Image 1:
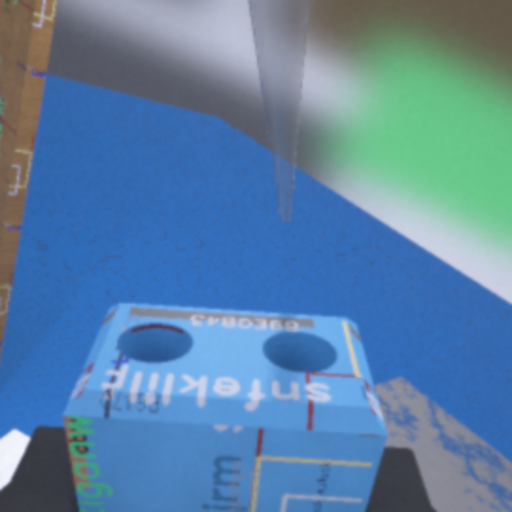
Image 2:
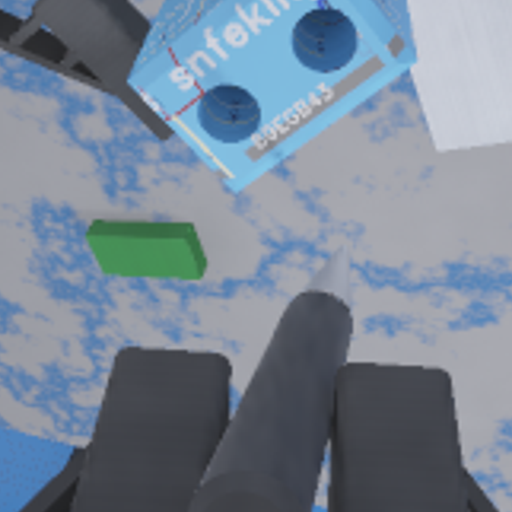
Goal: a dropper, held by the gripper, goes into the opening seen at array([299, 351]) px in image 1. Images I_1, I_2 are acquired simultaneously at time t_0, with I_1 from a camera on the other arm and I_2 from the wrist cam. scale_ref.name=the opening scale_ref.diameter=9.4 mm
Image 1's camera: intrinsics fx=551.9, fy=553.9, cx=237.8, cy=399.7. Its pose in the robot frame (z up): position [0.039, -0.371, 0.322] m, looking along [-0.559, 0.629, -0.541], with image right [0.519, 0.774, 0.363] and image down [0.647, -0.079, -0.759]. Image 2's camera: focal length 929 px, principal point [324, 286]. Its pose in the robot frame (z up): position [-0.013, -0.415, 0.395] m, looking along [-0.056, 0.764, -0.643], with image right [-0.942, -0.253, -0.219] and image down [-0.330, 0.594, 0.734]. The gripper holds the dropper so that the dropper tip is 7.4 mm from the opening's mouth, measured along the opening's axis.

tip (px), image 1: [285, 218]
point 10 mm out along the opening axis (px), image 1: [311, 276]
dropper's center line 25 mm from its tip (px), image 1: [280, 39]
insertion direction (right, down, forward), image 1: [-0.06, 0.79, 0.61]
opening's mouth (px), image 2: [228, 114]
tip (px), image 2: [343, 250]
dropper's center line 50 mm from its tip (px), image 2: [304, 361]
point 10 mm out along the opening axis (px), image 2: [222, 145]
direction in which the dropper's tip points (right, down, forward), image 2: [0.10, -0.26, 0.96]
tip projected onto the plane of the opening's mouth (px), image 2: [343, 224]
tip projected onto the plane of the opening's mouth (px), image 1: [280, 264]

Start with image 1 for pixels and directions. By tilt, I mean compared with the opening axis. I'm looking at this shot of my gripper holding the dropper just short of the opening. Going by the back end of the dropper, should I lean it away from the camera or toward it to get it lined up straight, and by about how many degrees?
Away from the camera, 20°

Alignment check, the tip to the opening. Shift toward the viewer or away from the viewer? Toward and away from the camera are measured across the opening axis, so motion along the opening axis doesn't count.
toward

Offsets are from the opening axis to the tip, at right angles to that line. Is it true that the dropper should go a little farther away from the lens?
No

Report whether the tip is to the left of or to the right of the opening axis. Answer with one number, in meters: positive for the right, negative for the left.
-0.0043

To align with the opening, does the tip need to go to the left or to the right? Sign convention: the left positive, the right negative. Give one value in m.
-0.0043

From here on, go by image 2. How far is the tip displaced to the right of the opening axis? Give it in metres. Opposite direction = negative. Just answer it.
0.0189

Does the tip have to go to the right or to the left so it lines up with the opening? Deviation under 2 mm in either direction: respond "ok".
left
